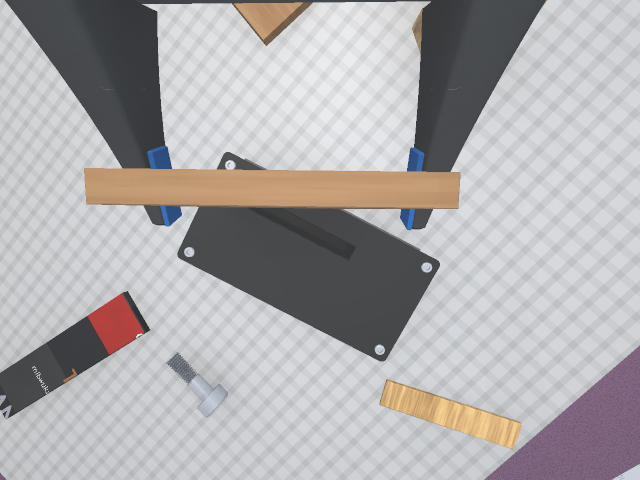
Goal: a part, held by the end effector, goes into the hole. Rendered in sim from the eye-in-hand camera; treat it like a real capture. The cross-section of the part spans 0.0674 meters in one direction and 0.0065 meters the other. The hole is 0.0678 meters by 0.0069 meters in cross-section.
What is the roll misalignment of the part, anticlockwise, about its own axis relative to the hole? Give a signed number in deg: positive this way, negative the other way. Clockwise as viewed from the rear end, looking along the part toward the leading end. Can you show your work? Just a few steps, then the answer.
Across its leading end, its midline runs from (298, 208) to (298, 194)
Matched to the hole, that would run from (295, 207) to (301, 195)
So it's rolled about 27° anticlockwise
Final answer: 27
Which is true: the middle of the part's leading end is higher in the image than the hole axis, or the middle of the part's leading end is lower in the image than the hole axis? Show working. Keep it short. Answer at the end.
Leading end at (298, 201), hole at (289, 221)
Gap along the axis ≈ 0.7 mm
Pushed straight in, it lands at (298, 201)
Its miss has a component of 19.9 px toward the top of the picture
Scale that way ≈ 2.1 px/mm
Offset = 19.9 / 2.1 = 9.5 mm
Final answer: Higher
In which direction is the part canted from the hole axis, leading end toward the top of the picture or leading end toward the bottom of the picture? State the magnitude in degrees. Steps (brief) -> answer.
Leading end at (298, 201)
50 mm back along its center line: (289, 197)
If it were straight, that would be at (286, 195)
The difference has a component of 1.4 px toward the bottom of the picture
At about 3.3 px/mm, that's 1.4 / 3.3 = 0.4 mm
Its rear end leans asin(0.4 / 50) = 0° that way
Final answer: 0°
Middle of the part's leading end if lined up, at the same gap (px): (289, 221)
